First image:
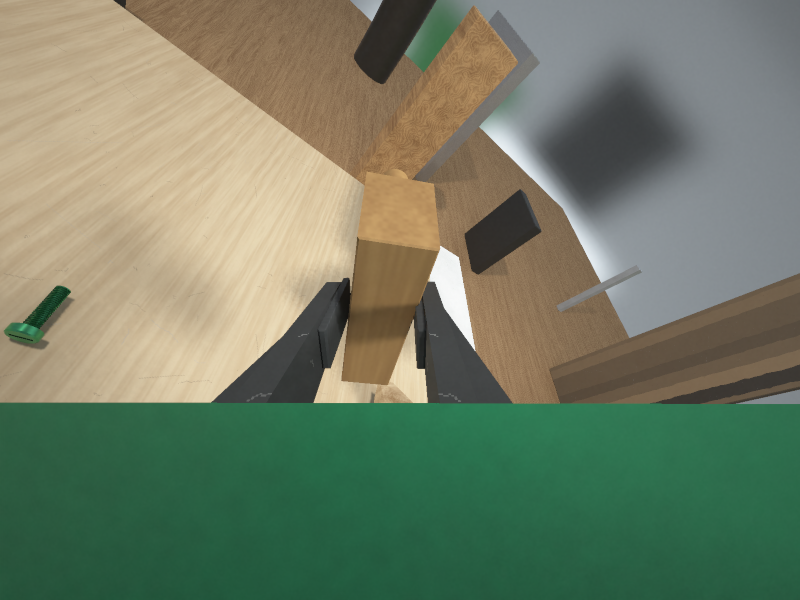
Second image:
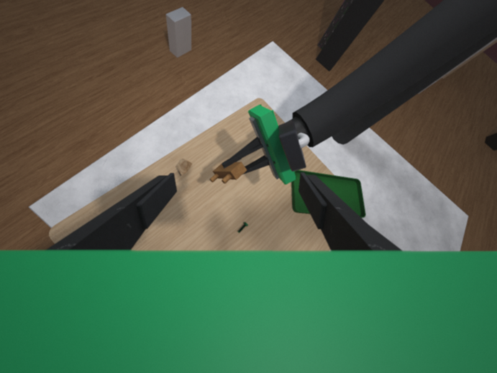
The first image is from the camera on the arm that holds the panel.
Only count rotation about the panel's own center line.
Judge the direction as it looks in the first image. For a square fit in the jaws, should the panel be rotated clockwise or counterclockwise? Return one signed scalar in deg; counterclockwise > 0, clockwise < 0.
11
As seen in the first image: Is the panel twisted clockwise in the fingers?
yes
